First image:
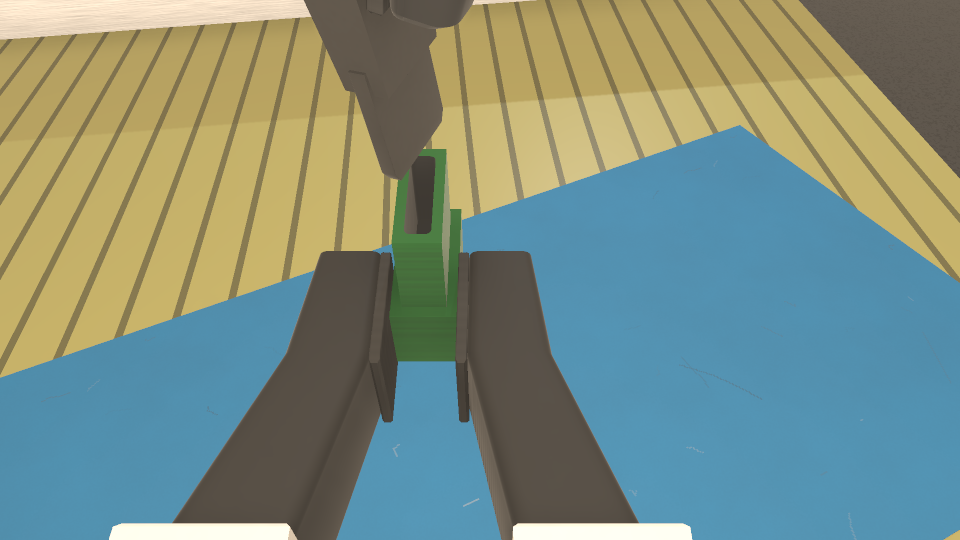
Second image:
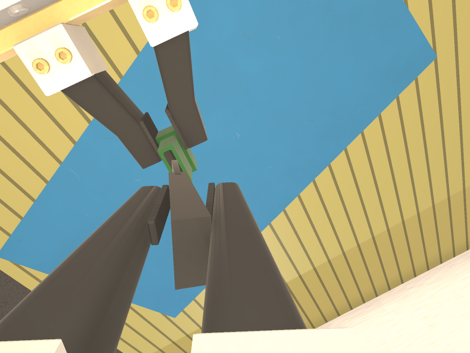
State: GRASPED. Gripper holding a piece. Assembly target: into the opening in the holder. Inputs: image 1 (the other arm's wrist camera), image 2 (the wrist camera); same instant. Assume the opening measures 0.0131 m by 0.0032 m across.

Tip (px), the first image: (416, 148)
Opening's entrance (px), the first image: (420, 193)
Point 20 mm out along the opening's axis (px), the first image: (406, 56)
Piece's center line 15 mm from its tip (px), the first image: (385, 37)
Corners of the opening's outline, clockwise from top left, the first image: (410, 156), (435, 156), (431, 234), (403, 234)
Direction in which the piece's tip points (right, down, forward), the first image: [0.13, 0.62, 0.77]
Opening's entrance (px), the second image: (175, 166)
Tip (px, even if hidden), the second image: (174, 175)
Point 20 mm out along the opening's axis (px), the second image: (172, 190)
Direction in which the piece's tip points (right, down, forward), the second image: [-0.24, -0.33, 0.91]
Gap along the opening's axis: 7.0 mm
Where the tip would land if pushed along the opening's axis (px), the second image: (175, 167)
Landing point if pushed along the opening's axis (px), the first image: (420, 191)
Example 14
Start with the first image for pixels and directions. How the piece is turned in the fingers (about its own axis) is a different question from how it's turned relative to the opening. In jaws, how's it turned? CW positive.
+3.6°
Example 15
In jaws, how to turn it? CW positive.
-3.6°
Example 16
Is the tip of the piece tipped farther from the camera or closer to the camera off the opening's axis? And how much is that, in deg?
Closer, 1.5°
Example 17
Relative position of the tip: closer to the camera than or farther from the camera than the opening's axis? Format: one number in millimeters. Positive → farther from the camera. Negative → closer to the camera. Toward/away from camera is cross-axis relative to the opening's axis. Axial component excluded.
0.4
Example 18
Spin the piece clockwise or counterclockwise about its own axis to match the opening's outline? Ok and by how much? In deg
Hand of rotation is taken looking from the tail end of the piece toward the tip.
Counterclockwise, 24.3°
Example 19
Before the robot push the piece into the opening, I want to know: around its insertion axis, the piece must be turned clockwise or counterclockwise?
Counterclockwise
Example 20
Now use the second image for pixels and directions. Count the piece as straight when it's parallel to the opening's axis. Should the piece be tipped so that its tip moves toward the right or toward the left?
Its tip should move toward the right.
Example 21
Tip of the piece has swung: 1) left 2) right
1
